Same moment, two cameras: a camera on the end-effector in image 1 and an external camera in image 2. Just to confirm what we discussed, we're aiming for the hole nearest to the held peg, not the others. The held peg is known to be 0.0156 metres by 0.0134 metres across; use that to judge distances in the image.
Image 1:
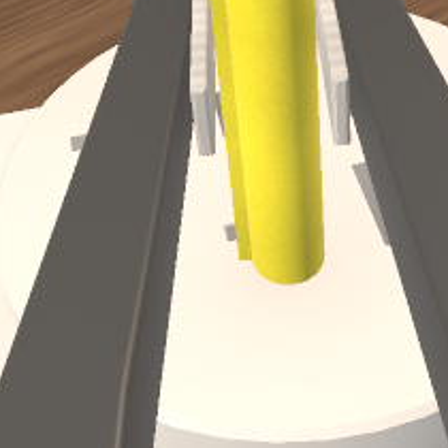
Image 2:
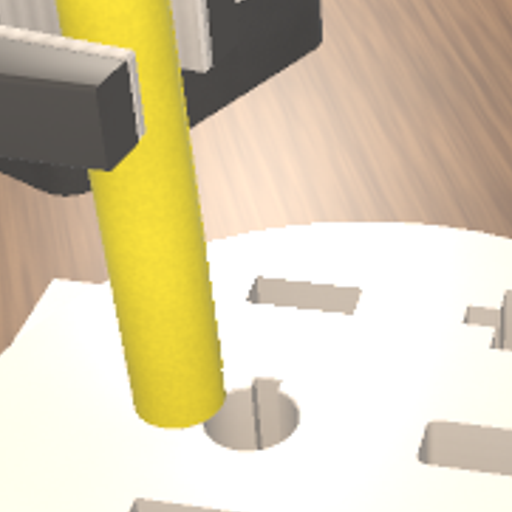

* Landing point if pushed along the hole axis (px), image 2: (181, 411)
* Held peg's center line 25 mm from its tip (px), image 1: (281, 158)
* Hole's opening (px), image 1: (272, 223)
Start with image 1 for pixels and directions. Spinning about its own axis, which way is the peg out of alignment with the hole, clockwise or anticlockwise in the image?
It's out clockwise.
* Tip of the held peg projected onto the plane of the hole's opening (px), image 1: (288, 263)
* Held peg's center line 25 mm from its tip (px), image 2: (156, 262)
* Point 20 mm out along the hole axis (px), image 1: (265, 146)
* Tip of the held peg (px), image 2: (180, 401)
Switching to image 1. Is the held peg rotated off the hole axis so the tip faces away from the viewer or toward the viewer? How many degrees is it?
1.8° away
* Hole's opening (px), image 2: (251, 417)
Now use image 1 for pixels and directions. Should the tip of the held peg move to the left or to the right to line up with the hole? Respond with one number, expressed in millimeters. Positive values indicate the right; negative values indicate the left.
-2.4
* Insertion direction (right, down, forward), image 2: [0.02, 0.78, 0.62]
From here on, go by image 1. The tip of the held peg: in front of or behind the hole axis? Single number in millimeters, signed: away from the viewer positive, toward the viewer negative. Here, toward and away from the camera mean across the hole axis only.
-10.1
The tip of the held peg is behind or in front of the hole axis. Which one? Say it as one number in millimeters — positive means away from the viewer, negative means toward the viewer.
-10.1
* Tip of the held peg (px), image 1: (288, 256)
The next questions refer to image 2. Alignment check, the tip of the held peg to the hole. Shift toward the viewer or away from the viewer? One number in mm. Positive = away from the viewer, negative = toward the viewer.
-3.1
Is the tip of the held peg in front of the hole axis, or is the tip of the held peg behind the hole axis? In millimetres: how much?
3.1 mm behind
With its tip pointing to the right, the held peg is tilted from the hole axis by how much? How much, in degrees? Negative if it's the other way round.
1.6
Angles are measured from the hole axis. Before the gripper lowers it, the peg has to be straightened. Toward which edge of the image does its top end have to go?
Right
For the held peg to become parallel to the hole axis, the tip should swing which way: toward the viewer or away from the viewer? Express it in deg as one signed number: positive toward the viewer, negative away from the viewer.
-0.7
